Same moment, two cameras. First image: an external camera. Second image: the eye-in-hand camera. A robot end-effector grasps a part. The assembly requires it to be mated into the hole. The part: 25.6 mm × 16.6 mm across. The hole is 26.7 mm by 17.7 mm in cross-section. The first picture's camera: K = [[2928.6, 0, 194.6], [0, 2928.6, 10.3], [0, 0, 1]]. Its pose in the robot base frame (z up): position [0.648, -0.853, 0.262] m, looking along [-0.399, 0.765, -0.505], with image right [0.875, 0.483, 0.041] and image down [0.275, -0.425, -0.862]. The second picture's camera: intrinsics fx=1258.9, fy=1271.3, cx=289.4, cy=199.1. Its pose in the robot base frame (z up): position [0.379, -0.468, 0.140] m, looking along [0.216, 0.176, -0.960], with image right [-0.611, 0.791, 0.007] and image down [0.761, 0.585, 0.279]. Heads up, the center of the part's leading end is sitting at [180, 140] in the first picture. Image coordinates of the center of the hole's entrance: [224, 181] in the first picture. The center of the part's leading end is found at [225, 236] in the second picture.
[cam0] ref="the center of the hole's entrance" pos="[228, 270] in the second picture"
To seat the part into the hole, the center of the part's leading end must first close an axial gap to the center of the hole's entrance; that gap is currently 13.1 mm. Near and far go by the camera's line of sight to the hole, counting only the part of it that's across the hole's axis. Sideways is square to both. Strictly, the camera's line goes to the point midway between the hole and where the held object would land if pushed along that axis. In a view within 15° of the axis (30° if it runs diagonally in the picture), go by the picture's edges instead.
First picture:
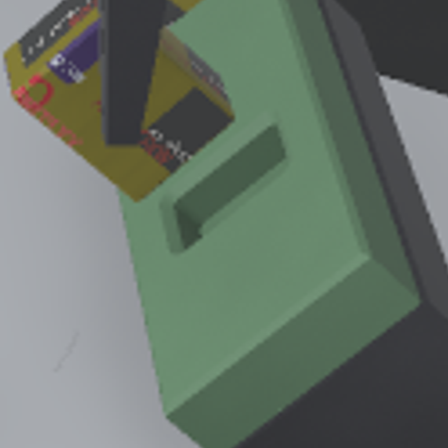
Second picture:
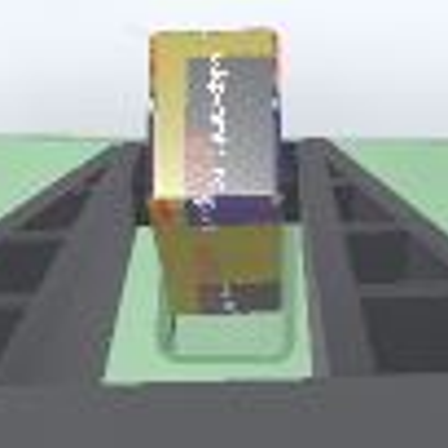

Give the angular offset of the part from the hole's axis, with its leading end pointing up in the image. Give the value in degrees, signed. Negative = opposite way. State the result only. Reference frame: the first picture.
+1
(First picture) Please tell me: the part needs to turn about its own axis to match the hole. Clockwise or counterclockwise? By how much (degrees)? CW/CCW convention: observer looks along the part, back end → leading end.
2° clockwise
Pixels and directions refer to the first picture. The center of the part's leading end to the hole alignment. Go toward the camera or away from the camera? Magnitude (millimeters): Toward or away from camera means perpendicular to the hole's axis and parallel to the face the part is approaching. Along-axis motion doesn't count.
0 mm
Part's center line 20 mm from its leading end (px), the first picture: [110, 79]
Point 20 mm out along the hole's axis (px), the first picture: [156, 120]
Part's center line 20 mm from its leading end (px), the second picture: [219, 171]
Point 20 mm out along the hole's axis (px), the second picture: [224, 214]
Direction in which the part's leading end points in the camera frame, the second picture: [0.00, 0.47, 0.88]
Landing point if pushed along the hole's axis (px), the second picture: [228, 272]
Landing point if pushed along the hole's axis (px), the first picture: [225, 180]
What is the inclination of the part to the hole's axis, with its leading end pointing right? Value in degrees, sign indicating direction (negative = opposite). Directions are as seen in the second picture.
0
